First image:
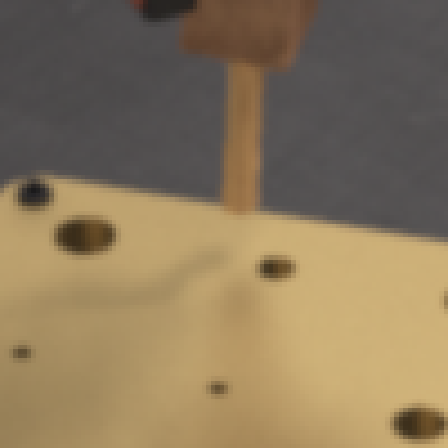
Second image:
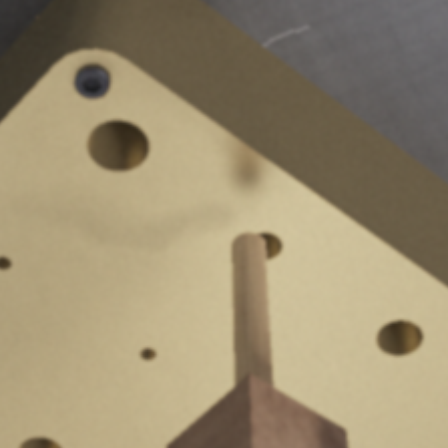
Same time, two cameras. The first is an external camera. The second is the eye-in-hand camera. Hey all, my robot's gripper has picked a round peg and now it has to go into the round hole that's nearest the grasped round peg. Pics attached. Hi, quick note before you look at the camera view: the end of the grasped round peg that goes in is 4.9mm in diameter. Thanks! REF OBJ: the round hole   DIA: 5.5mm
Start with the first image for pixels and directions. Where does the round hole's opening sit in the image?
(276,268)
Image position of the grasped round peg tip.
(239,207)
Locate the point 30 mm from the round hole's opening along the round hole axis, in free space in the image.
(275,93)
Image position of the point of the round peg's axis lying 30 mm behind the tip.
(248,34)
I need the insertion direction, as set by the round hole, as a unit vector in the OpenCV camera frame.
[0.03, 0.77, 0.64]
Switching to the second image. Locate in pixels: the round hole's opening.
(265,246)
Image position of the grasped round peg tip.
(248,242)
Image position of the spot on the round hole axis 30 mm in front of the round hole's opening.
(268,416)
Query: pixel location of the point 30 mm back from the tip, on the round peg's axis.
(256,431)
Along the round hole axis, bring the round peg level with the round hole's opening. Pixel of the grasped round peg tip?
(248,209)
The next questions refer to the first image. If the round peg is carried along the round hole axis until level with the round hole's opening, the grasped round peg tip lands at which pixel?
(239,246)
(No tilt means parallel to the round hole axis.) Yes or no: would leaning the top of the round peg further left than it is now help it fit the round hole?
yes
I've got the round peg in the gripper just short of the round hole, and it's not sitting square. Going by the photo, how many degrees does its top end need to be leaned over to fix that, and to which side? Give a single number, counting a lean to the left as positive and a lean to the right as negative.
2.9°
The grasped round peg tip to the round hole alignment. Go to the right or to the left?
right
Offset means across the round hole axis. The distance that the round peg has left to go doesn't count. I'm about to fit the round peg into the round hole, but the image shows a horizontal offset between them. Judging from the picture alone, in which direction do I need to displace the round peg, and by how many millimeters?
Right, 5 mm.
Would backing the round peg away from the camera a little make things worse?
Yes
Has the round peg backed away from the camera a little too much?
Yes
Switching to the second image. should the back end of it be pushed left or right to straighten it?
left
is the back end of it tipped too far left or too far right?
right
